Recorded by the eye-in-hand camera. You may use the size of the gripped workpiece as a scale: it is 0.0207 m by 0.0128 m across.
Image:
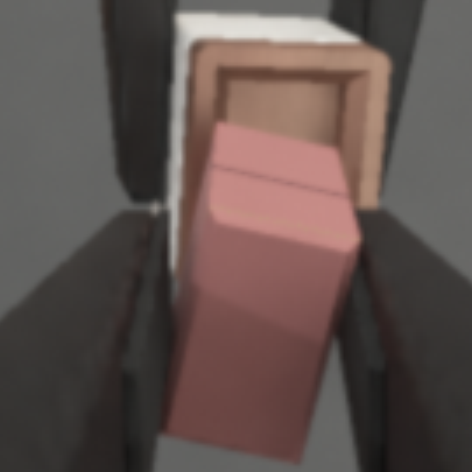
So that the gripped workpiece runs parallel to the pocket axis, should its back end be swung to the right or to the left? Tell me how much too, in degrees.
Right, 11 degrees

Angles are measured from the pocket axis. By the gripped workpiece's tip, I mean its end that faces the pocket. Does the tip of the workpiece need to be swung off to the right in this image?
No.

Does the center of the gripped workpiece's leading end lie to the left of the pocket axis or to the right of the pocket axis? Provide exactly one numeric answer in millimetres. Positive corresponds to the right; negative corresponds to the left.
-5.9

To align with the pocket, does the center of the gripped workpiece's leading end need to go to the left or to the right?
Right

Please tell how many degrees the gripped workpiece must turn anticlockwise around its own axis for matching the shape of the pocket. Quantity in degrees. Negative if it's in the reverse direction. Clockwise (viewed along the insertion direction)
9

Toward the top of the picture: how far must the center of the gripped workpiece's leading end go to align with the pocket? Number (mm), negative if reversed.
2.1

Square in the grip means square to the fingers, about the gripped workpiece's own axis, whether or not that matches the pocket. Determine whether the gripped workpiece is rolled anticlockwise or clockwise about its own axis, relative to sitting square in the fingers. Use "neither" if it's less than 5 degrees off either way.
Clockwise

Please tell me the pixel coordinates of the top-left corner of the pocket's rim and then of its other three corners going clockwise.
(232,83), (352,87), (336,270), (220,270)

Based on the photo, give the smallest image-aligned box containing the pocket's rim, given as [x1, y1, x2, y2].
[220, 83, 352, 270]

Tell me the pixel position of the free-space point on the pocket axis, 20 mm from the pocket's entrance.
(330,227)

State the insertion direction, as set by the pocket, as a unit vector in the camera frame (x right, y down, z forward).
[-0.20, -0.23, 0.95]

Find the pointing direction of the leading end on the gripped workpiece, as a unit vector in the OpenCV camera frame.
[0.00, -0.24, 0.97]

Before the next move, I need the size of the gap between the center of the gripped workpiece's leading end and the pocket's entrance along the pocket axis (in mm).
10.6 mm

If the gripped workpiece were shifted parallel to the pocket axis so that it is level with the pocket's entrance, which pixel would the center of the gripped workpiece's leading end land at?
(235,199)
